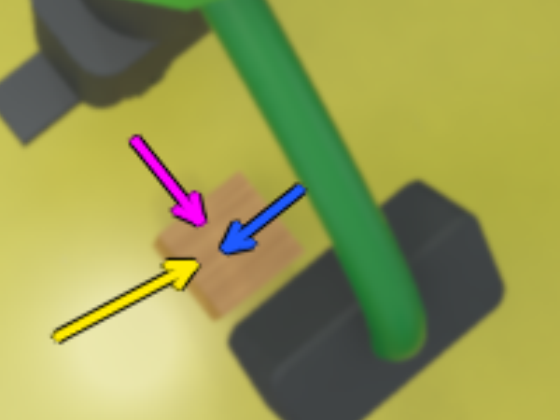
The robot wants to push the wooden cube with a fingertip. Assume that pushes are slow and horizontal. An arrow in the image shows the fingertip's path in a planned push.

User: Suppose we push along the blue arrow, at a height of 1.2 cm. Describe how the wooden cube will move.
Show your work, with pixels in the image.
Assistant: The push goes from (300, 189) to (226, 248).
In the image, it goes mostly left.
The center of mass is at (225, 248).
The push's line passes through the center of mass.
Pushing left, through the center of mass, slides it with almost no turn.
Answer: It slides along with almost no turn.
